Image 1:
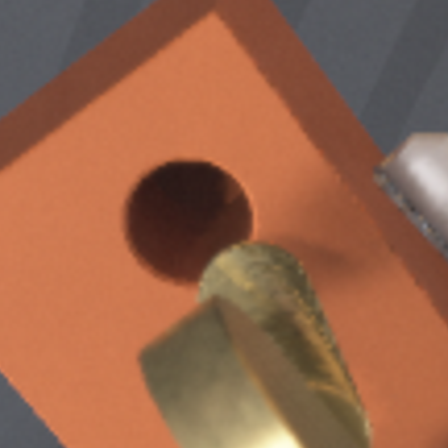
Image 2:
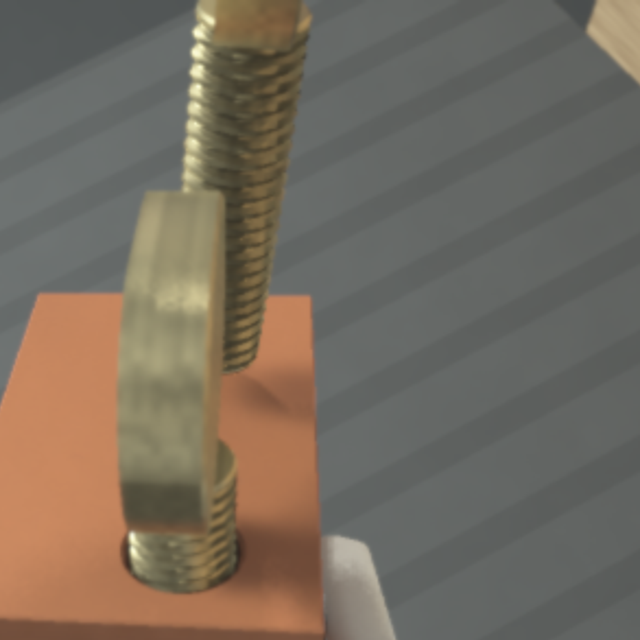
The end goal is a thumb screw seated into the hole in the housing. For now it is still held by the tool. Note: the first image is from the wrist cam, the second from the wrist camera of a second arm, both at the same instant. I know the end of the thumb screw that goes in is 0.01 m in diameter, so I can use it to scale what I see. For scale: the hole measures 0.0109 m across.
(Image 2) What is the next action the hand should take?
Swing the thumb screw's back end 5° left and 4° away from the camera, pivoting on its tip. Move the thumb screw 1.1 mm left and 7.4 mm away from the camera. Then guide it straight in.
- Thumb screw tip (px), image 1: (254, 294)
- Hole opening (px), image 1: (190, 222)
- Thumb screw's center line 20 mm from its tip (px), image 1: (280, 375)
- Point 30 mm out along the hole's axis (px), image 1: (169, 336)
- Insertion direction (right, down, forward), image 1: [-0.04, -0.42, 0.91]
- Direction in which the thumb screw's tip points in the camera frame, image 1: [-0.16, -0.42, 0.90]
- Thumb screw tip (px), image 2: (213, 350)
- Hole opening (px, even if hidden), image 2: (203, 350)
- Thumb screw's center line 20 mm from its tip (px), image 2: (234, 175)
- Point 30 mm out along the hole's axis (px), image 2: (203, 81)
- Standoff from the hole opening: 4.6 mm
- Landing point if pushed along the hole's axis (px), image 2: (213, 385)
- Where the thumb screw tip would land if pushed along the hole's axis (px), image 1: (255, 278)
